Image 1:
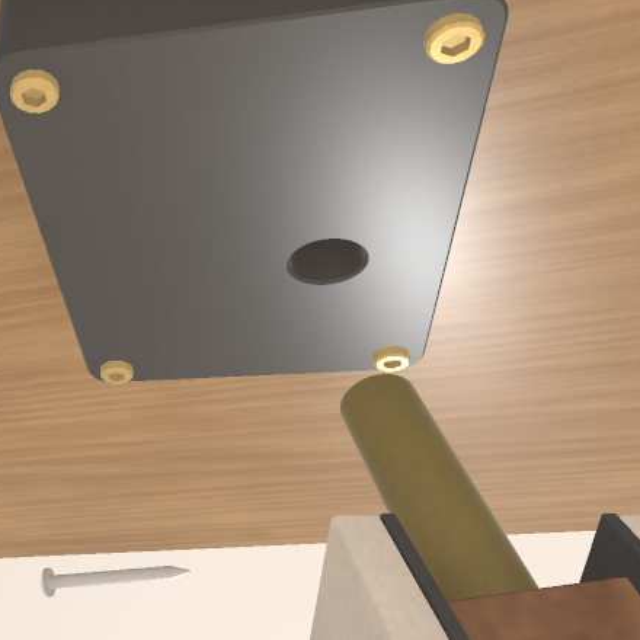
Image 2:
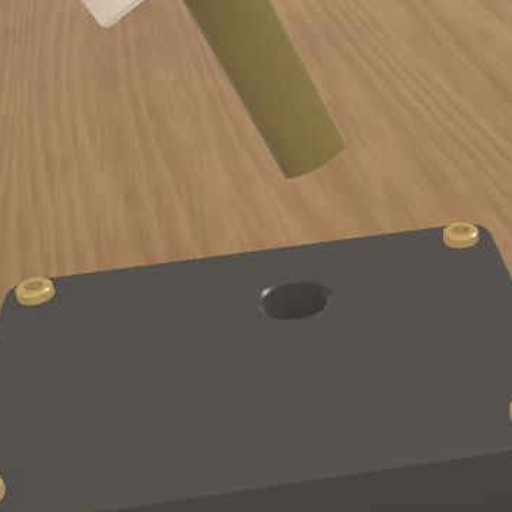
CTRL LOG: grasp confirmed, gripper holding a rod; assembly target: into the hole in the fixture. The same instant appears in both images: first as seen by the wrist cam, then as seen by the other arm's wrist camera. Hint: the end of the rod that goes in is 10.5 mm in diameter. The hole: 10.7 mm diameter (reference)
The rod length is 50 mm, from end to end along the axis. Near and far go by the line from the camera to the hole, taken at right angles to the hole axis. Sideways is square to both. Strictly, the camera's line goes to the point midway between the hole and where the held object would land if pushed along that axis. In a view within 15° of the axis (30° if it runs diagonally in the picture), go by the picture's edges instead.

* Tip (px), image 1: x=378, y=403
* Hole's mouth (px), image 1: x=327, y=262
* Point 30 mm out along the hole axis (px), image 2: x=265, y=111
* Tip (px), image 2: x=314, y=159
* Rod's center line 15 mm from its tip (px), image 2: x=261, y=63
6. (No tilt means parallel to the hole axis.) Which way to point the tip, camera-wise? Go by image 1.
Toward the camera.
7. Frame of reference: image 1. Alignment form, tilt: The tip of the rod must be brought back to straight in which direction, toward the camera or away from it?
The tip must be brought back 20° toward the camera.
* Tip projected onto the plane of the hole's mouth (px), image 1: x=355, y=283
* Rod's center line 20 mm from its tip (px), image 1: x=438, y=513
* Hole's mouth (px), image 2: x=294, y=298
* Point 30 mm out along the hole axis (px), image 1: x=359, y=451
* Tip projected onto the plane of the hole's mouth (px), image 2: x=330, y=279
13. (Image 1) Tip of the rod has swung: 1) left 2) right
1
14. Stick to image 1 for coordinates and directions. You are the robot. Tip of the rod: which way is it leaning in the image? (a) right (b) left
b
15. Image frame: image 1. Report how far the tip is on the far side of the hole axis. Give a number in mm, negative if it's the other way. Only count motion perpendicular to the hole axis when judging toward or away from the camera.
6
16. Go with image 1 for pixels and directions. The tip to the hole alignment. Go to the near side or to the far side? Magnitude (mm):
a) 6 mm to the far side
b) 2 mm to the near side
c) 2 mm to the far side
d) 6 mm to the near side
d
